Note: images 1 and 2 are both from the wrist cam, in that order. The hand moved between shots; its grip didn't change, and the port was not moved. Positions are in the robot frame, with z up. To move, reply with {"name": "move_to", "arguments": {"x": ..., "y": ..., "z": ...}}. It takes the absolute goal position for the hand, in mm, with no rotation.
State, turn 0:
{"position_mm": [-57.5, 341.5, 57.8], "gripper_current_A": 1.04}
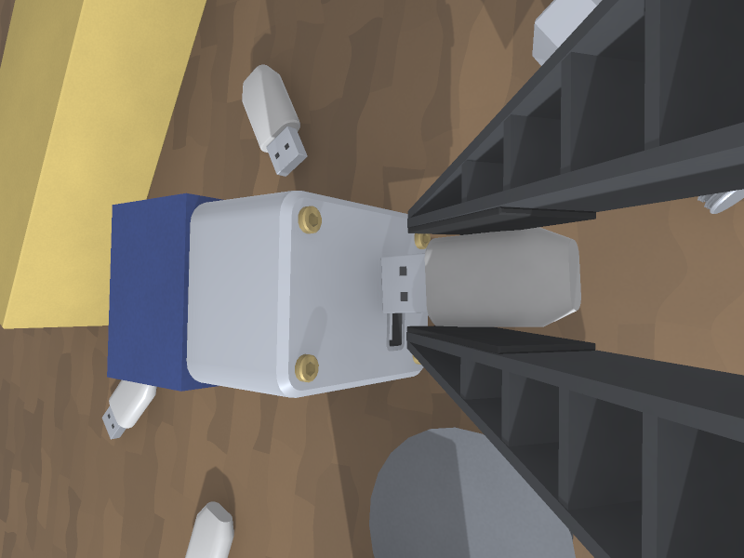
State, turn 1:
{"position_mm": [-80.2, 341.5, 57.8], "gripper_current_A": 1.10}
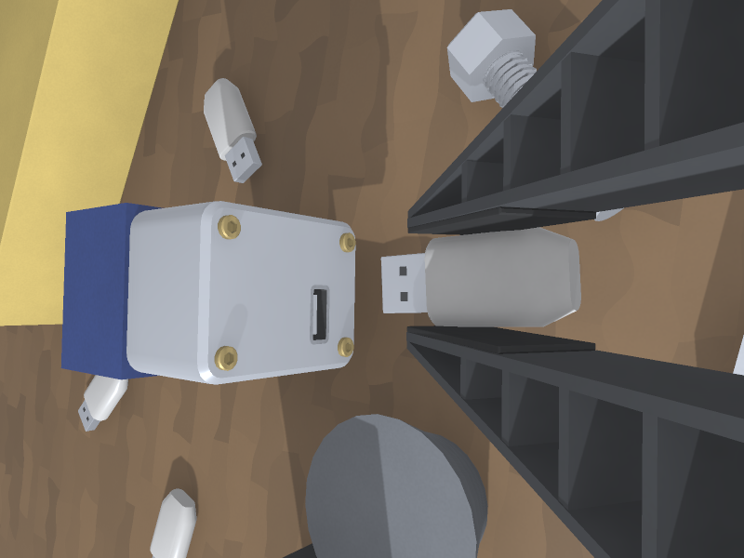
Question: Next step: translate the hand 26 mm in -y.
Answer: {"name": "move_to", "arguments": {"x": -80.2, "y": 315.5, "z": 57.8}}

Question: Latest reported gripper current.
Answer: 1.10 A
